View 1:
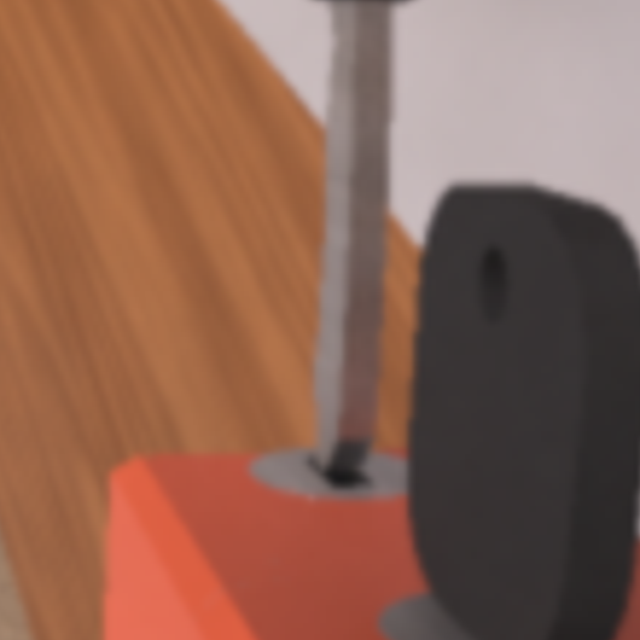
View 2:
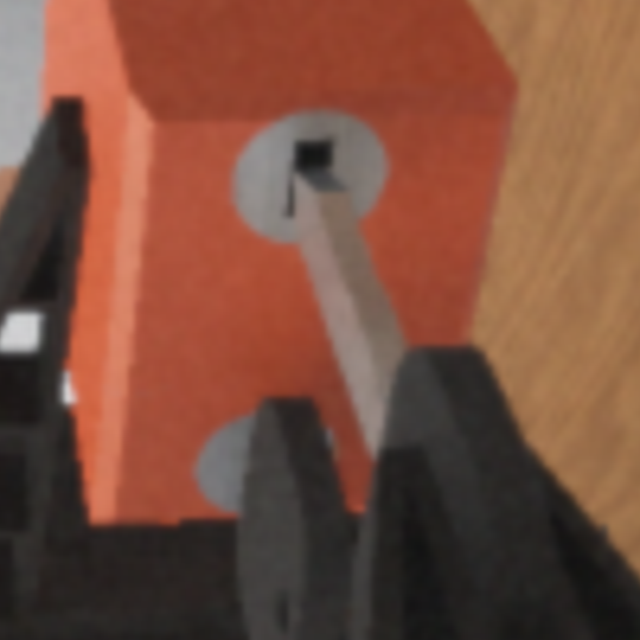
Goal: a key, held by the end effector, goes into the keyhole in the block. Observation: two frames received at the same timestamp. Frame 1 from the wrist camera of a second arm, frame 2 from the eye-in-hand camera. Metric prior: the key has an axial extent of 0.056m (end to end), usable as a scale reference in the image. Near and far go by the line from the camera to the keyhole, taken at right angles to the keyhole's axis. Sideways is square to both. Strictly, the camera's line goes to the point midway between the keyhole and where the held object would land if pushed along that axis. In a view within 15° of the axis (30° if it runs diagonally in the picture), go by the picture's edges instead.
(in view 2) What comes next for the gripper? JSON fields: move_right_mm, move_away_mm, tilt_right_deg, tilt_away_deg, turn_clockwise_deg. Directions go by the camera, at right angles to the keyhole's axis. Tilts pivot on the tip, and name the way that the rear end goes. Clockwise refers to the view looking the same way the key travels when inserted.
{"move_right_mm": 0.0, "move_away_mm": 0.0, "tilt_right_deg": 0, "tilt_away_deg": 0, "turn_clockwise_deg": 0}
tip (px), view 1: (339, 466)
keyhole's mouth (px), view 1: (339, 472)
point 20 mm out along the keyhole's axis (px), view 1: (353, 192)
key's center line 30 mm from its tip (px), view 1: (358, 39)
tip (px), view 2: (311, 181)
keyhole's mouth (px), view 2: (309, 178)
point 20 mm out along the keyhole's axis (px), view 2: (364, 324)
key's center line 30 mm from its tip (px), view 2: (397, 415)
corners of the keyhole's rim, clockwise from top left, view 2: (295, 139), (335, 138), (323, 216), (284, 217)
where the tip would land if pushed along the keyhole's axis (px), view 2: (309, 178)
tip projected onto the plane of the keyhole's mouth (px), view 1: (339, 472)

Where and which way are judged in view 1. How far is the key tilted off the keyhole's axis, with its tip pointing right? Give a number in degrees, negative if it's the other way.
0
